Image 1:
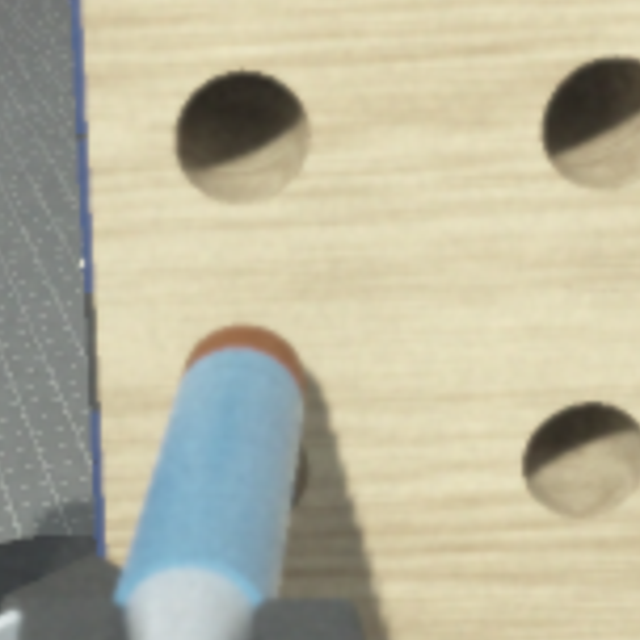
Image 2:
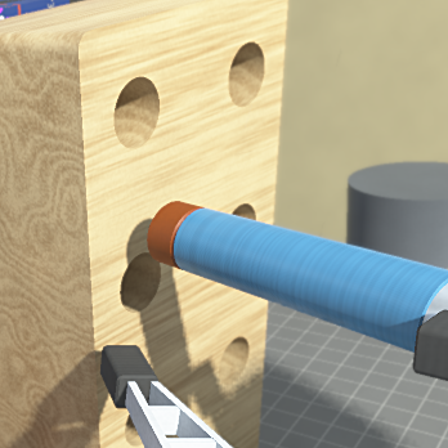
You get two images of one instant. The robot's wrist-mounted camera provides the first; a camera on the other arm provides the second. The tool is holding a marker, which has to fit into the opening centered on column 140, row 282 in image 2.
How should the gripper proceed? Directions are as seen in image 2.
Tilt the marker's tail end 3.6 deg toward the top of the picture and 7.0 deg further from the camera, pivoting on its leading end. Move the marker 12.7 mm toward the bottom of the picture and 7.3 mm further from the camera. Then push it straight in.

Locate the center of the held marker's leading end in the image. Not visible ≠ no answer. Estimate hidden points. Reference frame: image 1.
(244, 380)

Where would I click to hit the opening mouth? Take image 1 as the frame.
(245, 473)

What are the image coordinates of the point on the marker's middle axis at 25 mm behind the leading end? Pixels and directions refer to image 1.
(225, 470)

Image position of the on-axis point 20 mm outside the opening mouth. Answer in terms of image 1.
(256, 546)

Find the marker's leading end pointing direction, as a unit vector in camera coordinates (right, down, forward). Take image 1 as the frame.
[0.13, -0.45, 0.88]

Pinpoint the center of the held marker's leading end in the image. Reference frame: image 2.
(167, 231)

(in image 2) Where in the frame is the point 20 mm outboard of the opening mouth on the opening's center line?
(214, 304)

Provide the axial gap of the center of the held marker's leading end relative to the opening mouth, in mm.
8.0 mm

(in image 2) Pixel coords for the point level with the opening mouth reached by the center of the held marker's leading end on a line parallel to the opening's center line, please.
(138, 224)

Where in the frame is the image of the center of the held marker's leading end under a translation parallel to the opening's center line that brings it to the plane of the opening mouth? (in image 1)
(240, 355)
